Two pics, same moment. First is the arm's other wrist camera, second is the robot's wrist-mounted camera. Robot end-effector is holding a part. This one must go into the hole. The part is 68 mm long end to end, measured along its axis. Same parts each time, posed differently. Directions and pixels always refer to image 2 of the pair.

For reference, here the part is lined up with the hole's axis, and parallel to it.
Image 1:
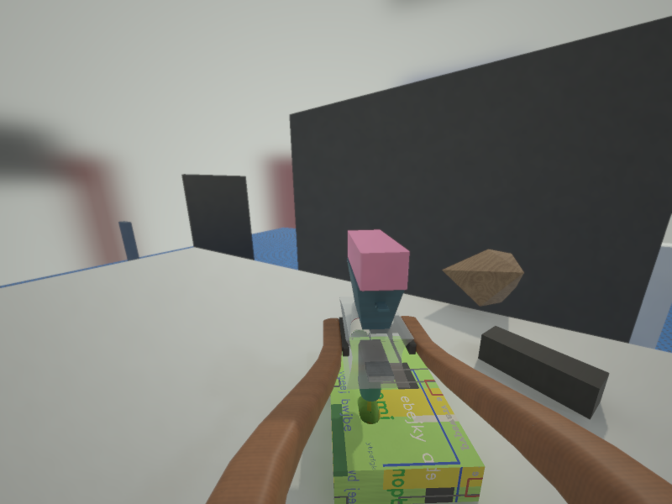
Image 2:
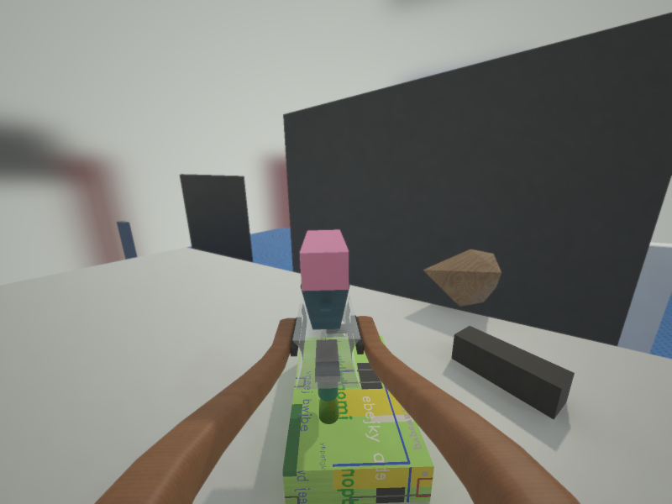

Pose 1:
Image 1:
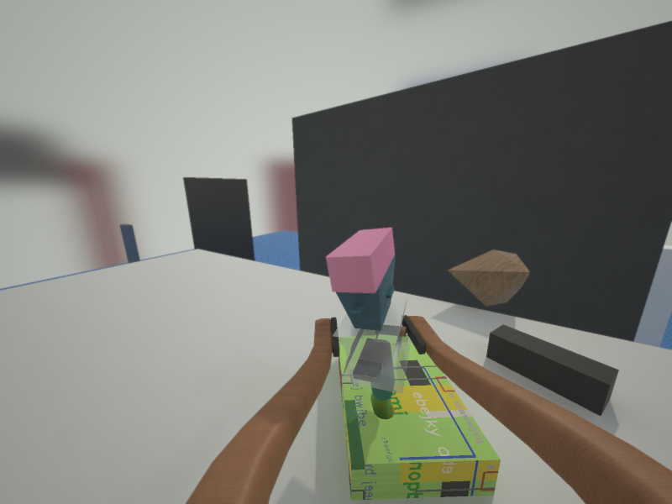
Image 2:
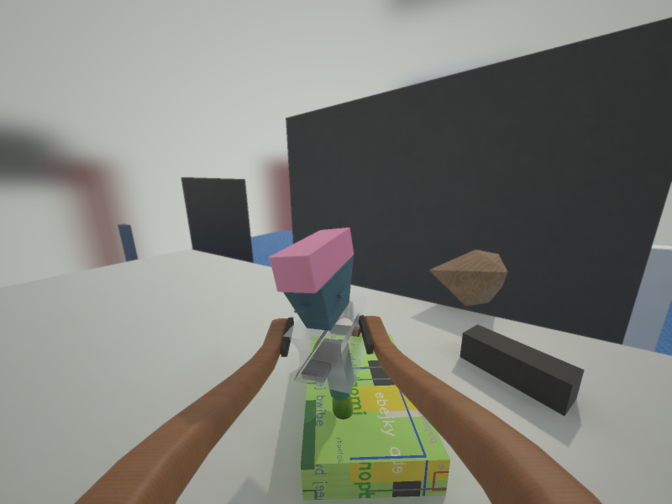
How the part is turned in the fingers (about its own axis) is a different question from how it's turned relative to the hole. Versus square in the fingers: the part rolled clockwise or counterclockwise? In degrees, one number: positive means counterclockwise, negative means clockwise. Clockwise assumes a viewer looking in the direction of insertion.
-25
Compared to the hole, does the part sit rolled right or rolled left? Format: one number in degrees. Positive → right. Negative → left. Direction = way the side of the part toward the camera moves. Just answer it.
-25
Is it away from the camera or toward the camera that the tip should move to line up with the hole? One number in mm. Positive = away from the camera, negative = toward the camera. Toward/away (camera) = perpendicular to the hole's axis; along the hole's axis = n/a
1.6
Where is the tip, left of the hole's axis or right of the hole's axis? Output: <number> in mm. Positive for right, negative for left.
0.4
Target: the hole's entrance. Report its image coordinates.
(342, 403)

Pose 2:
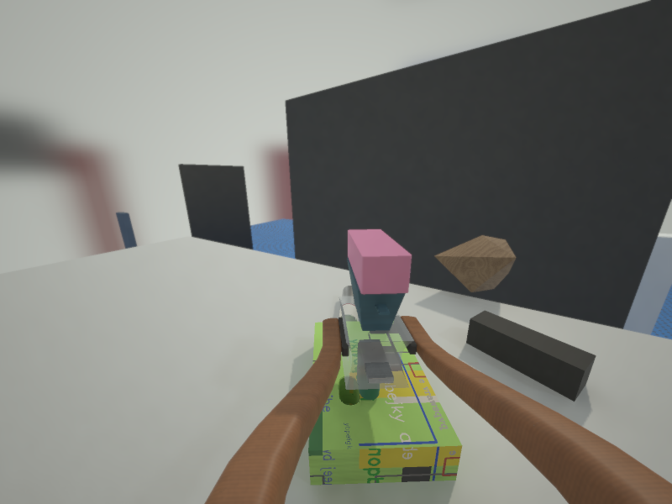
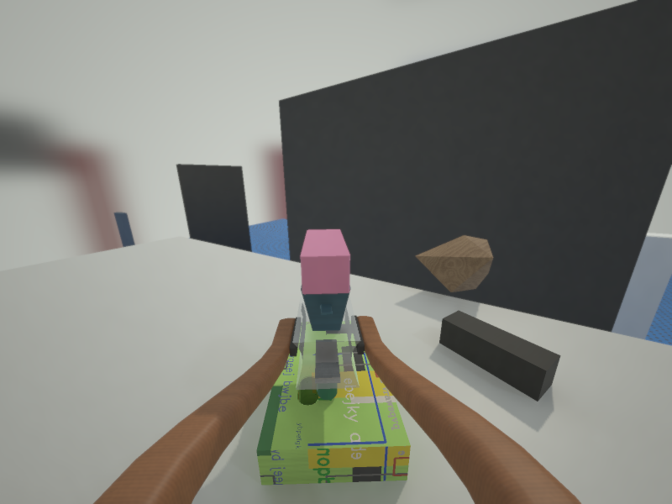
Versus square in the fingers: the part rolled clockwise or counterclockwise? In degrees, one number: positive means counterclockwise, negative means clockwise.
0
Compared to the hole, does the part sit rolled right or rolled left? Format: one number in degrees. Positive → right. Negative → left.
0
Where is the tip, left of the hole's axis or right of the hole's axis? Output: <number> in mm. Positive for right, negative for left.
8.4
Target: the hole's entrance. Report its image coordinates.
(308, 389)

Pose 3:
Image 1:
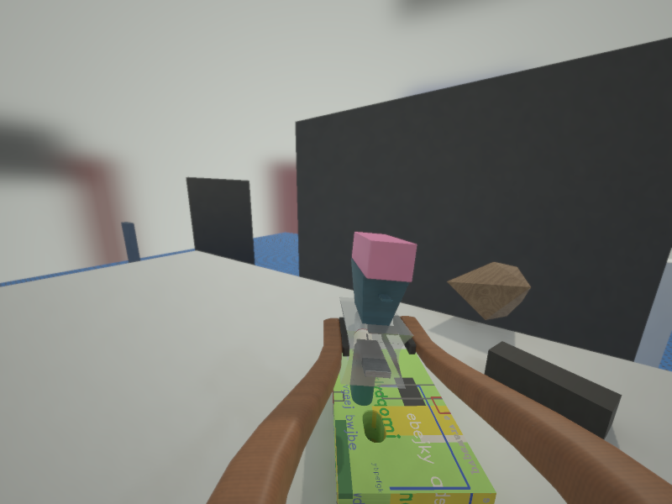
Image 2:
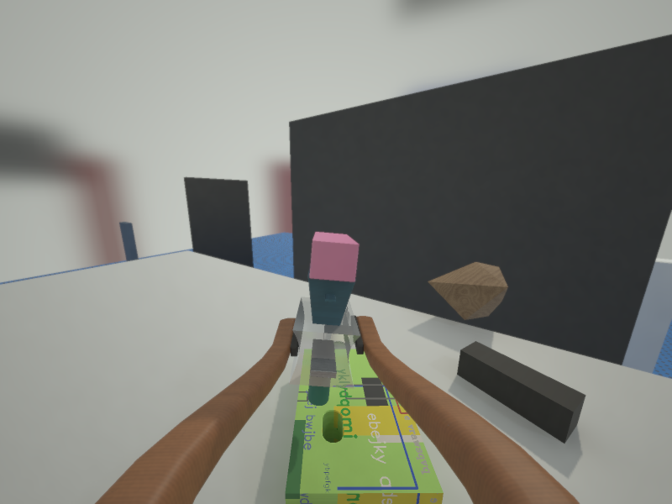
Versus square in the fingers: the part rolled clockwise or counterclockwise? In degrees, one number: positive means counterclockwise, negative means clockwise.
0
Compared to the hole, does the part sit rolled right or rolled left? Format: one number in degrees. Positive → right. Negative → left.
1
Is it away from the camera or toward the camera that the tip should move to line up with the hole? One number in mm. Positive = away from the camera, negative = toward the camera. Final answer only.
-0.8
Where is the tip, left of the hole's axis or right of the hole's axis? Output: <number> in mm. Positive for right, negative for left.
-6.3
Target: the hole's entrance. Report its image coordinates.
(332, 425)

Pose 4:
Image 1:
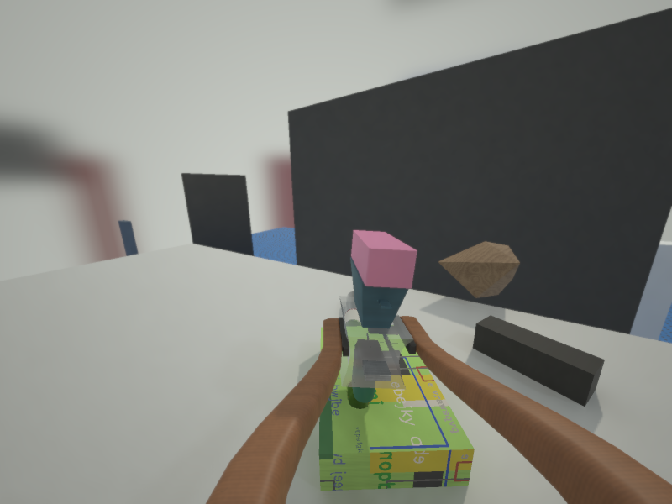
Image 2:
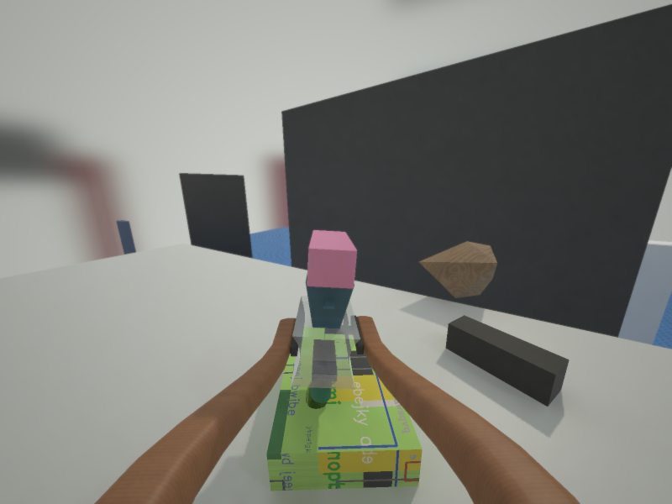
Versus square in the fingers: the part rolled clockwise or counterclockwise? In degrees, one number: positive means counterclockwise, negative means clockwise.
0
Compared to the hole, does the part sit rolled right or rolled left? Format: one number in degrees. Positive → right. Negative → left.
0
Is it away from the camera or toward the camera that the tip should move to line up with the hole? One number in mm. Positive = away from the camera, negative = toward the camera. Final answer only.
1.0
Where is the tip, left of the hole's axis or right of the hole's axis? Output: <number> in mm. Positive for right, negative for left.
1.7
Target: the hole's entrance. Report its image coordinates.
(317, 393)

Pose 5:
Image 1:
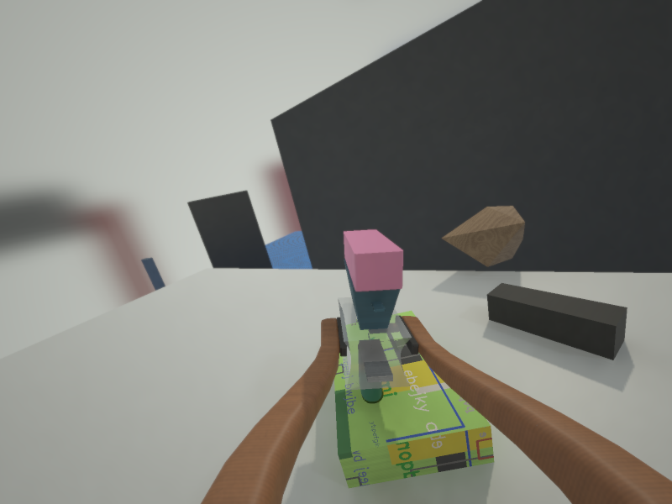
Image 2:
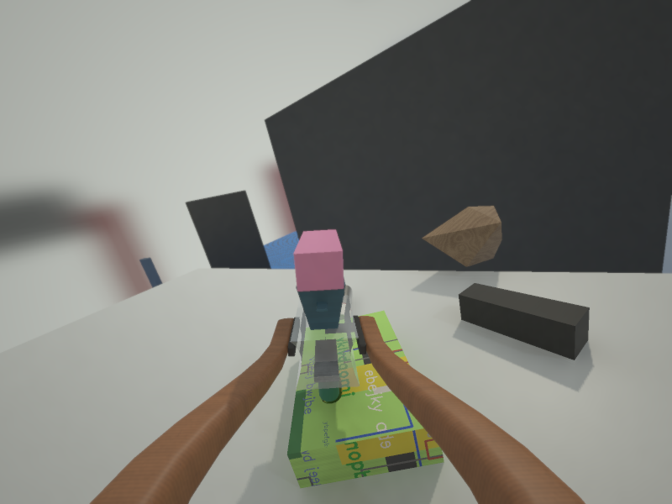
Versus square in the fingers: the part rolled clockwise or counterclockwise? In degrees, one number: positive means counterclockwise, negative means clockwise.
0
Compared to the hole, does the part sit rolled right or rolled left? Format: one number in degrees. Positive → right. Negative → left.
1
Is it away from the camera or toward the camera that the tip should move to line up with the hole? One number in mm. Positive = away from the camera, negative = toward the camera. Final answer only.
1.6
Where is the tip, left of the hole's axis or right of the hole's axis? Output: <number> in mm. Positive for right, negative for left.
-1.0
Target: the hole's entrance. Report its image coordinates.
(331, 388)
